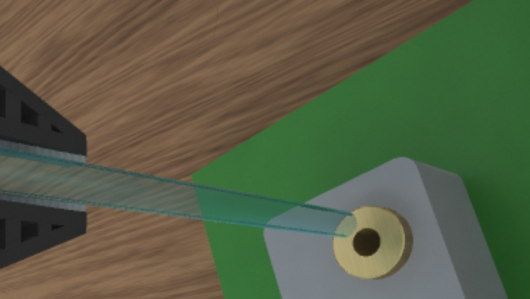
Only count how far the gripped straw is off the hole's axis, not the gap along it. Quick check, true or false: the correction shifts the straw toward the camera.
True

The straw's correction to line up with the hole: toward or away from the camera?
Toward

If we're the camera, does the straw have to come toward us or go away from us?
toward us

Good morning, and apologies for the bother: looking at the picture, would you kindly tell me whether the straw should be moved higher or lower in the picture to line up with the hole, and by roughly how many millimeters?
Lower, by 3.9 mm
